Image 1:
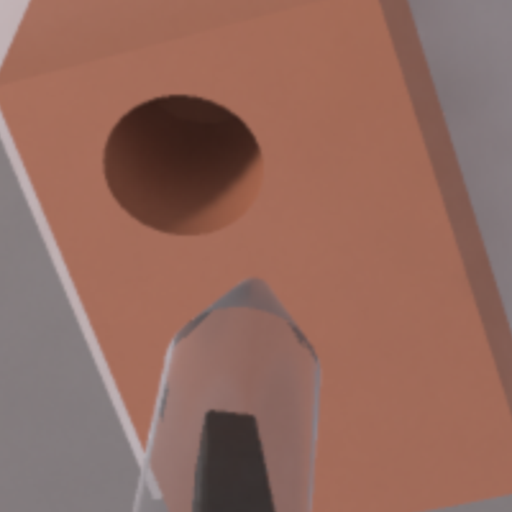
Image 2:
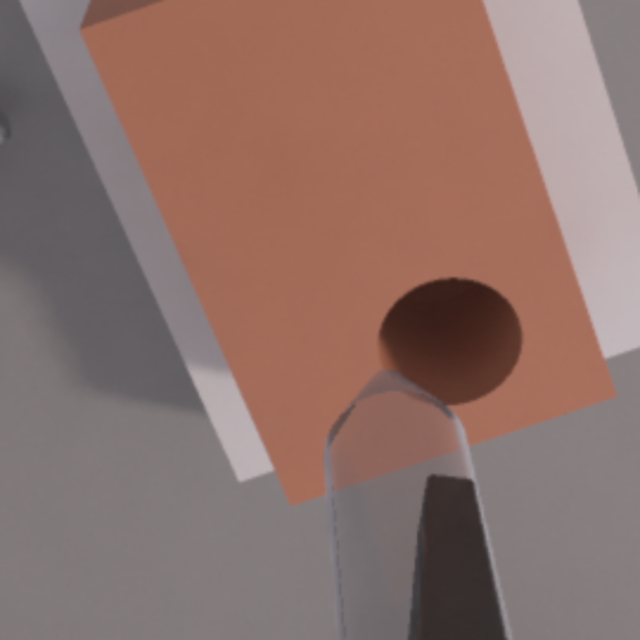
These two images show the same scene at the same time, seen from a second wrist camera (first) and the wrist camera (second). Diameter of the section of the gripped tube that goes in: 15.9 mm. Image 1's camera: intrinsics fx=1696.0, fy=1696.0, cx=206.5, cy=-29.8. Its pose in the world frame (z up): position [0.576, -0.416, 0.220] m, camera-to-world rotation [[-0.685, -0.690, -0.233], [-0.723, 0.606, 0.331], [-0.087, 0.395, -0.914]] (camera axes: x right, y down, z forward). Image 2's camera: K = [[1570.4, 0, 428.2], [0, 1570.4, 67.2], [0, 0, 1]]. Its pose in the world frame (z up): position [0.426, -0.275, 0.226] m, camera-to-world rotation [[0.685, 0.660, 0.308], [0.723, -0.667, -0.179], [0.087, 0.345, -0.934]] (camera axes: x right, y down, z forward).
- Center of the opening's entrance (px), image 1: (183, 166)
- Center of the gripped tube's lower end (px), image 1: (253, 292)
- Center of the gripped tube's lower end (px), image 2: (385, 383)
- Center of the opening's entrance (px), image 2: (450, 342)
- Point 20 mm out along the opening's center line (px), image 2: (467, 428)
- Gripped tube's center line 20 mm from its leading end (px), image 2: (400, 484)
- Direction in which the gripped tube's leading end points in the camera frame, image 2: [-0.11, -0.35, 0.93]
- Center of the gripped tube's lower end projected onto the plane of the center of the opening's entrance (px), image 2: (376, 310)
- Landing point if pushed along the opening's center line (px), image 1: (263, 208)
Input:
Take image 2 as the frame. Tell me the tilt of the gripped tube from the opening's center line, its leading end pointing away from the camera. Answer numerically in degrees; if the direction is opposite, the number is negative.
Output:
-0.2
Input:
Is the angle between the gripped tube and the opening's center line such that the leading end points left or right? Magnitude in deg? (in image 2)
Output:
1.1° left
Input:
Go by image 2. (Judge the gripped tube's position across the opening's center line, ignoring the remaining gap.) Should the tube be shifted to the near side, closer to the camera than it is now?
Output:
No
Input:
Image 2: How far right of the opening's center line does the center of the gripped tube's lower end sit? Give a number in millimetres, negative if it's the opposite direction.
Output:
-8.7
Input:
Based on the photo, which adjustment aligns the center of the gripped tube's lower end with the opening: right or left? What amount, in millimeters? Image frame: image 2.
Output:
8.7 mm right
